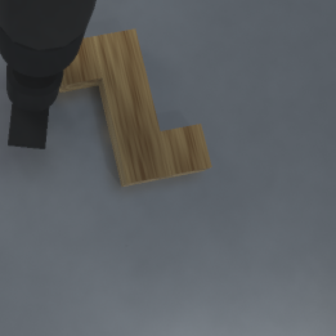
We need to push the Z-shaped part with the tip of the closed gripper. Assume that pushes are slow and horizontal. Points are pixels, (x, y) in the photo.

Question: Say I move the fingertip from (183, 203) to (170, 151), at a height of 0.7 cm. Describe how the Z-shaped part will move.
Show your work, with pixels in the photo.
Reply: In the photo, it goes mostly up.
The center of mass is at (128, 107).
The push's line passes right of the center of mass.
Pushing up, right of the center of mass, turns it counterclockwise.
Answer: It slides, and turns counterclockwise by about 10° (seen from above).
